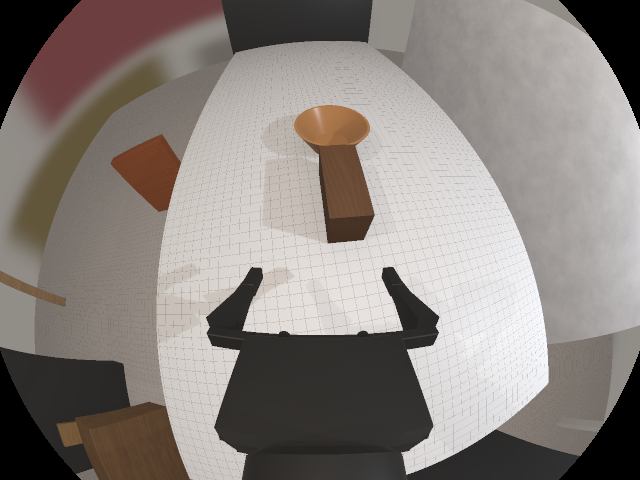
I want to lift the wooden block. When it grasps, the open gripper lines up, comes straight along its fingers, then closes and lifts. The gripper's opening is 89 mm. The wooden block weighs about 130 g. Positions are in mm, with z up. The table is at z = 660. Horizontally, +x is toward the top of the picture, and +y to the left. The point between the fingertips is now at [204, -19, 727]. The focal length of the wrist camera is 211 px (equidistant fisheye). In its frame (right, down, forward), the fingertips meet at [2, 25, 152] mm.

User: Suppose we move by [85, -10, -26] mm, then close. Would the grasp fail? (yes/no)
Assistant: no

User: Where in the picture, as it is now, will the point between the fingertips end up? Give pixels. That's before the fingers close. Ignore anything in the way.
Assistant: [331, 197]

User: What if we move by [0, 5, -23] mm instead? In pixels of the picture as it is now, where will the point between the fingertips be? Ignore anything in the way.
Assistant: [316, 280]

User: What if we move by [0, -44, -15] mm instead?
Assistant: [375, 277]
